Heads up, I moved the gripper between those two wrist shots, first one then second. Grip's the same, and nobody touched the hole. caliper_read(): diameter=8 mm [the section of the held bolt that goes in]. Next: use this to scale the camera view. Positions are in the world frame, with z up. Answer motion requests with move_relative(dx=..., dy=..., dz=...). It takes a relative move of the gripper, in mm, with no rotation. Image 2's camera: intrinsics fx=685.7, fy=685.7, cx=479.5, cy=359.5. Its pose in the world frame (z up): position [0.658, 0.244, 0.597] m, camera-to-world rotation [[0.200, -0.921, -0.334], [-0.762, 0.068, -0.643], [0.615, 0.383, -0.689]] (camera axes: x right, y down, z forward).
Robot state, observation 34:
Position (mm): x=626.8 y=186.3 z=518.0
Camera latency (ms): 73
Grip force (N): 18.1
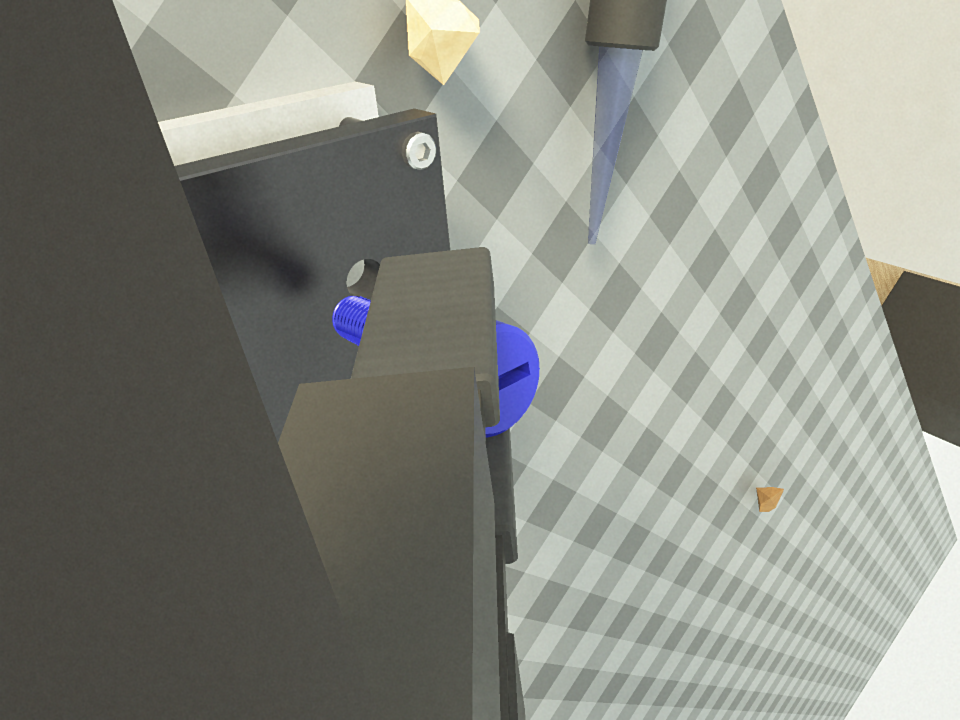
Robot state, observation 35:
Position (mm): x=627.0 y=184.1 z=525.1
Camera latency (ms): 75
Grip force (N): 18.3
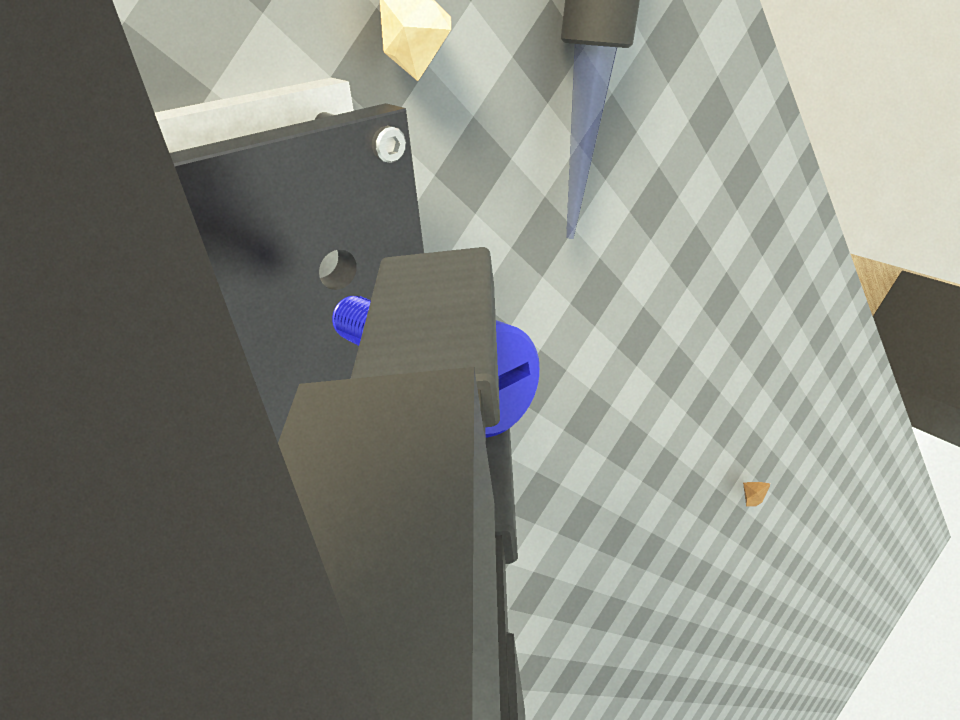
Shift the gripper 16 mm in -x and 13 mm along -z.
move_relative(dx=-16.0, dy=0.0, dz=-13.0)

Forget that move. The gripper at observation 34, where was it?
x=626.8 y=186.3 z=518.0
